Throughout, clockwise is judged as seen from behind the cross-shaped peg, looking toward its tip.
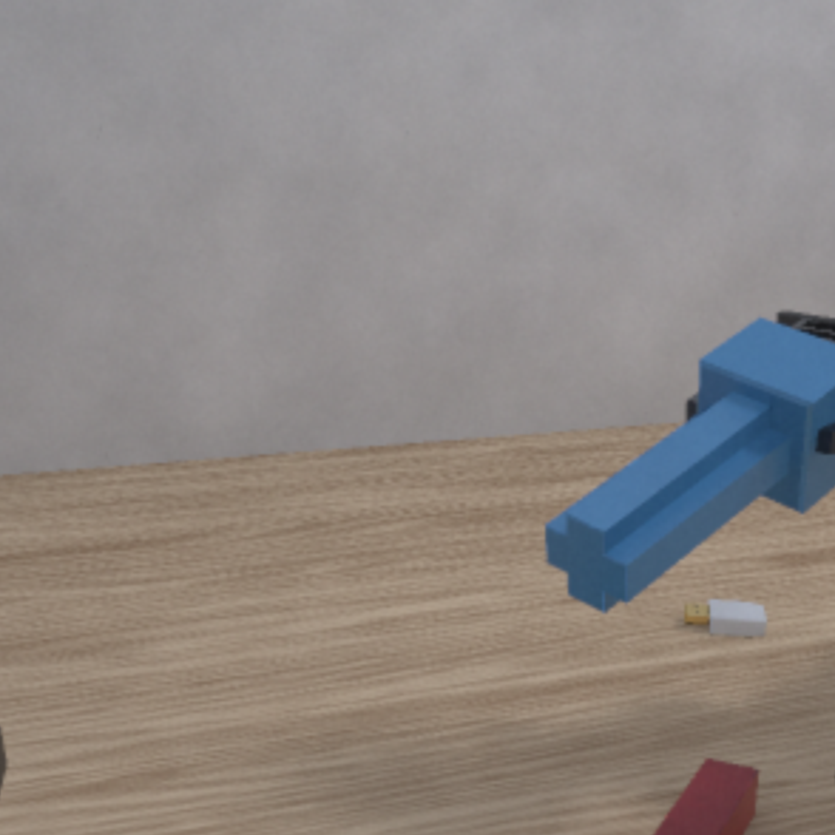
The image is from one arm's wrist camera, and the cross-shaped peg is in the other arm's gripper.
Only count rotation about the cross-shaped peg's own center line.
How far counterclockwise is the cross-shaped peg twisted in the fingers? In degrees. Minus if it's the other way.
10
